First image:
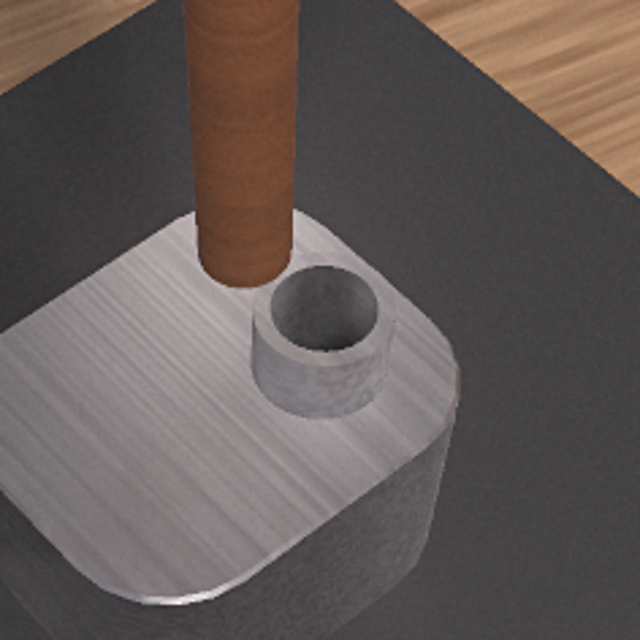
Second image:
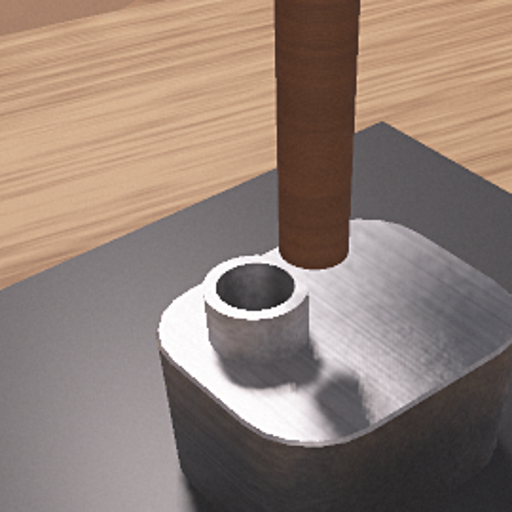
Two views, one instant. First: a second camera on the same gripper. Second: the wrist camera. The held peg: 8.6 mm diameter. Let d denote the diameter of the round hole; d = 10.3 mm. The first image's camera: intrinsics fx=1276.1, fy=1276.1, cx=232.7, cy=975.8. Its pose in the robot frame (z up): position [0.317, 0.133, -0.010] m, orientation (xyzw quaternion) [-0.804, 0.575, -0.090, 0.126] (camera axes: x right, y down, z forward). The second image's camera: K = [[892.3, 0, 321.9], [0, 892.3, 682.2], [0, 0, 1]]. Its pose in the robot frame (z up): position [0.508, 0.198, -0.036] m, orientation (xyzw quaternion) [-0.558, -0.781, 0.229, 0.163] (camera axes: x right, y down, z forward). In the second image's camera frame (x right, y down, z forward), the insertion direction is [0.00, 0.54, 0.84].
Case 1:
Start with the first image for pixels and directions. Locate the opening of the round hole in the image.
(324, 308)
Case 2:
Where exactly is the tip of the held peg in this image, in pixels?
(244, 250)
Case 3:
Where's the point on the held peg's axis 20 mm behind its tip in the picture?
(241, 33)
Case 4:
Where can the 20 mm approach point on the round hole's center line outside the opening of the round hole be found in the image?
(341, 106)
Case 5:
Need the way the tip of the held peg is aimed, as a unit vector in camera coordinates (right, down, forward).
[0.02, 0.27, 0.96]
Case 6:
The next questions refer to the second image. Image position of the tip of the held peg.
(313, 250)
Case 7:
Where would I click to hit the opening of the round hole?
(255, 286)
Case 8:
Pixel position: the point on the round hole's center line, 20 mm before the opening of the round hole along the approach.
(244, 120)
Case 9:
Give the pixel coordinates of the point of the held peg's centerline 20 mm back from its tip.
(316, 65)
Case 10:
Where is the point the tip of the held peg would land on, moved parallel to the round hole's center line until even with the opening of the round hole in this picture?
(314, 291)
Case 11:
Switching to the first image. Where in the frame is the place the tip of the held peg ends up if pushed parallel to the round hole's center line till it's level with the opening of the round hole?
(244, 299)
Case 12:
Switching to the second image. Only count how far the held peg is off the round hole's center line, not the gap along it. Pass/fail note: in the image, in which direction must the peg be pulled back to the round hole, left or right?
Left
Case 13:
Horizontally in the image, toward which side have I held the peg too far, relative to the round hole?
The right.
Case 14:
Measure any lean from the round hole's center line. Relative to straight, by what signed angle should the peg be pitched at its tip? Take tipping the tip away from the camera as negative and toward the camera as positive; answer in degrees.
-1.8°
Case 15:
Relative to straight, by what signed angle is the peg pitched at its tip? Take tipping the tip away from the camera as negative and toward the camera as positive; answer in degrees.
+1.8°
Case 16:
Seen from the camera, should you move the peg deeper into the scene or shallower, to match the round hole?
Deeper
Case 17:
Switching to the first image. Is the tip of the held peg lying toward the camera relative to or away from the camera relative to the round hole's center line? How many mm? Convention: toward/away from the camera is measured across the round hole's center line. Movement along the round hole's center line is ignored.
Away, 0.6 mm
